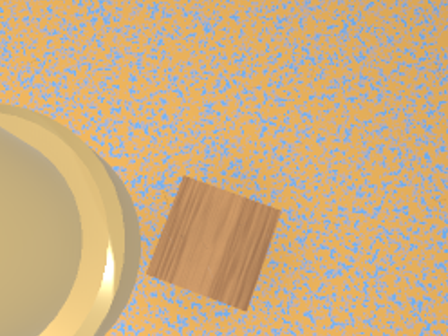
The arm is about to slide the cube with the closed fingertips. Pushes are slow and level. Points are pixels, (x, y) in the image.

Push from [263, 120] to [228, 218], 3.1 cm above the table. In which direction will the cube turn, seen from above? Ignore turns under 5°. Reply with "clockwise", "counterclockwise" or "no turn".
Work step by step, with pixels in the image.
In the image, it goes mostly down.
The center of mass is at [214, 244].
The push's line passes through the center of mass.
Pushing down, through the center of mass, slides it with almost no turn.
Answer: no turn
